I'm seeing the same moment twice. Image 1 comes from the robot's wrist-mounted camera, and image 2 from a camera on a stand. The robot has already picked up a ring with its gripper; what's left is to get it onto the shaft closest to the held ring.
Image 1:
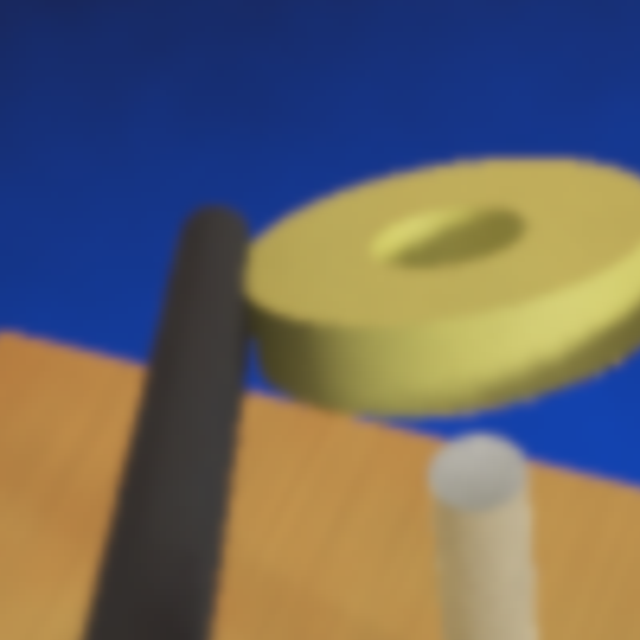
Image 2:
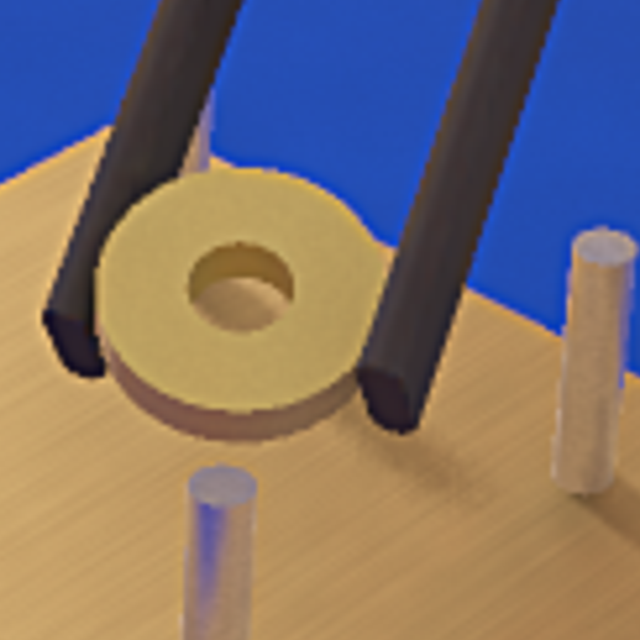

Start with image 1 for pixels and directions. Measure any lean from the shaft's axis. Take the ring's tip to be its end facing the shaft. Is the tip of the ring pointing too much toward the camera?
Yes

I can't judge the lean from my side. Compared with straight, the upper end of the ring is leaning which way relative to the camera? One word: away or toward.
away

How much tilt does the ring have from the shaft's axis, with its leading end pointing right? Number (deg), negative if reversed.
5

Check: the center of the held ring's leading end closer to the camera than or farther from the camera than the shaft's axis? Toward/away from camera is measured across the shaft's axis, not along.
closer

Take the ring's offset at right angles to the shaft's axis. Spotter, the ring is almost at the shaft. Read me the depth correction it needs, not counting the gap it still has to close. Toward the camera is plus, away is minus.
-2.6 mm

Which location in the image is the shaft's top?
(478, 473)

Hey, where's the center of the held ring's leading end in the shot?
(465, 326)

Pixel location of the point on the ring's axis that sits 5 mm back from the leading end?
(450, 244)

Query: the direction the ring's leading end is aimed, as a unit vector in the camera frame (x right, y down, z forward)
[0.17, 0.96, 0.24]

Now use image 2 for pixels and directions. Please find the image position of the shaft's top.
(222, 485)

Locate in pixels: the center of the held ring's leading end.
(241, 322)

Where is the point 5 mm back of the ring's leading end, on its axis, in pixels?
(240, 290)

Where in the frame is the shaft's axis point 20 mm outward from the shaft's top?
(231, 291)

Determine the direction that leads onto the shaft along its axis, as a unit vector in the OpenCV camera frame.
[-0.07, 0.81, 0.59]

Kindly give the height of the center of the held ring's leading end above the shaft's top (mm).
15.3 mm

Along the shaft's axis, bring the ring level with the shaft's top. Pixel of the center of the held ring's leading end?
(234, 469)

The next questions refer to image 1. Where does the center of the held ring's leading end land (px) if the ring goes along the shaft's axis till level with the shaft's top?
(477, 506)

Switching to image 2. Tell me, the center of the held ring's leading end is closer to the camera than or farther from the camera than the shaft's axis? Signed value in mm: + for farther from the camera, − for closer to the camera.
2.4
